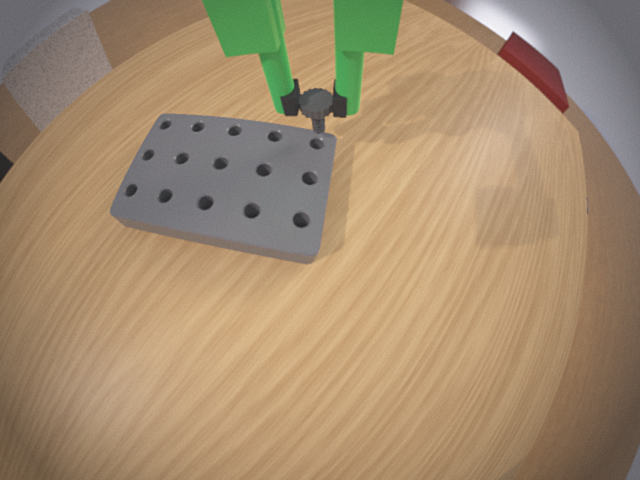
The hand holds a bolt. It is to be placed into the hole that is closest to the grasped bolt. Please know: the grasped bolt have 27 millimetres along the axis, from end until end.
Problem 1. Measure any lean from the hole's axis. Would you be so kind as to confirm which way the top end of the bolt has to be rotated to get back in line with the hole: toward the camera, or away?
Away
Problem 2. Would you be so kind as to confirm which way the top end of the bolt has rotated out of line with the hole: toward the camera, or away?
Toward
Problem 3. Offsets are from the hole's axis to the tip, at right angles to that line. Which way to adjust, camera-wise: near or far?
Near.
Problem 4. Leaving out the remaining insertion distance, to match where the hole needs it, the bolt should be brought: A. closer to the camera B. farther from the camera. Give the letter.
A
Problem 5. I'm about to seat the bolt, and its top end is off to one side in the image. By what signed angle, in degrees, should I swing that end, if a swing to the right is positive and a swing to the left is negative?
10°
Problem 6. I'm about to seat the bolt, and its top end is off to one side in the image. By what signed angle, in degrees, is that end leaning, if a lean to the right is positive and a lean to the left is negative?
-10°
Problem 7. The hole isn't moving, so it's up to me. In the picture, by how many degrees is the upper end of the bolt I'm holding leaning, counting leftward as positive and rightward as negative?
10°
